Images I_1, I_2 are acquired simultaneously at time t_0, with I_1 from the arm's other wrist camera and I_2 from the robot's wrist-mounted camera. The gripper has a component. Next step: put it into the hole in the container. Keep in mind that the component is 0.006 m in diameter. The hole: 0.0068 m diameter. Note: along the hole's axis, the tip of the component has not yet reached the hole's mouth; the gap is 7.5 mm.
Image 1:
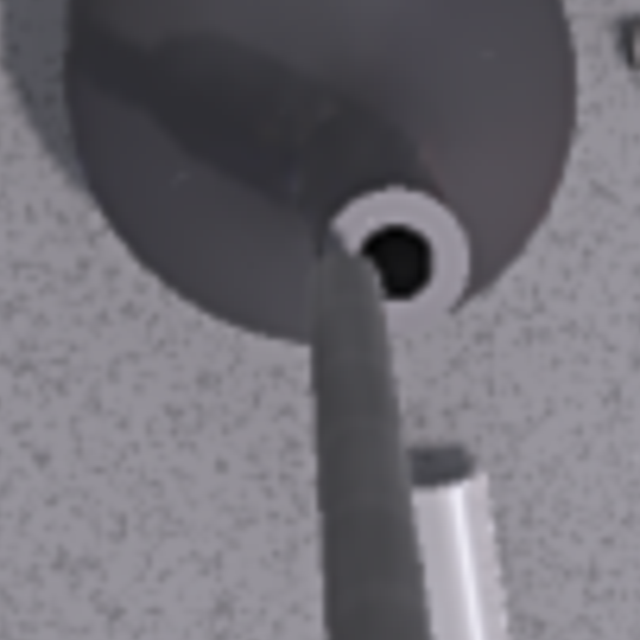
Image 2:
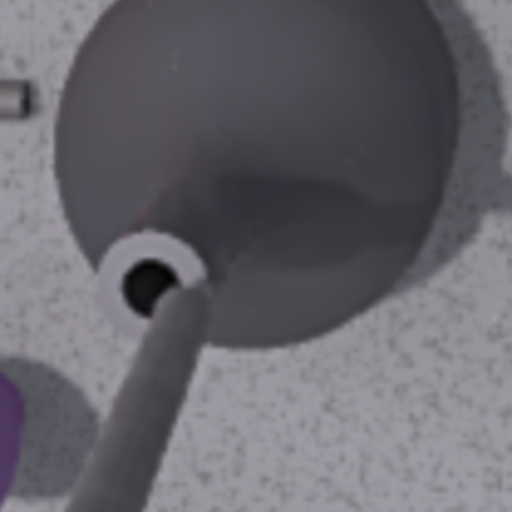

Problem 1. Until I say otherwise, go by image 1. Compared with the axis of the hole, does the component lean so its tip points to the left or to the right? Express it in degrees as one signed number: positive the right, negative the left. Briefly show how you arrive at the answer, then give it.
Tip at [344, 287]
50 mm back along its center line: [365, 501]
If it were straight, that would be at [414, 500]
The difference has a component of 46.1 px to the left
At about 15.68 px/mm, that's 46.1 / 15.68 = 2.9 mm
Its tail end leans asin(2.9 / 50) = 3° that way, so its tip points to the right
=> 3
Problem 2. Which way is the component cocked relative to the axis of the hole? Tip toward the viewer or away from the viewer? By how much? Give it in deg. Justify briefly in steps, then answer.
Tip at [344, 287]
50 mm back along its center line: [365, 501]
If it were straight, that would be at [414, 500]
The difference has a component of 15.0 px toward the viewer
At about 14.73 px/mm, that's 15.0 / 14.73 = 1.0 mm
Its tail end leans asin(1.0 / 50) = 1° that way, so its tip points away from the viewer
=> 1 degree away
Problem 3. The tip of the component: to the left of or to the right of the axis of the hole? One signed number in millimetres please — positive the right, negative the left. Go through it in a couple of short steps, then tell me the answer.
Tip at [344, 287], hole at [395, 263]
Gap along the axis ≈ 7.5 mm
Pushed straight in, it lands at [335, 263]
Its miss has a component of 55.9 px to the left
Scale that way ≈ 11.98 px/mm
Offset = 55.9 / 11.98 = 4.7 mm
=> -4.7
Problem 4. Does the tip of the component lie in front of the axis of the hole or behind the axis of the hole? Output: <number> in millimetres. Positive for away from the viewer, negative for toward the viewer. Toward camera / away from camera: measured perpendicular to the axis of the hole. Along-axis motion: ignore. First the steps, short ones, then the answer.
Image 1: tip at [344, 287], hole at [395, 263]
Image 2: tip at [184, 314], hole at [151, 289]
Let g be the gap along the axis, d the offset away from image 1's camera, and s the offset to the right in image 1
s ≈ -4.7 mm
In image 1 it looks 0.3 mm out along the axis: 0.28 g + 0.96 d + 0.03 s = 0.3
In image 2 it looks 0.0 mm out along the axis: 0.33 g - 0.59 d + 0.74 s = 0.0
Solving: g = 7.5 mm, d = -1.7 mm
=> -1.7
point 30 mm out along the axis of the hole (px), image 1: [439, 370]
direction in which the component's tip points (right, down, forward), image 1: [-0.15, -0.38, 0.91]
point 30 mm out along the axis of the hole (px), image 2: [91, 374]
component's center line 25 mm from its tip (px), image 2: [153, 391]
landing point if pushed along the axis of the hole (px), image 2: [197, 294]
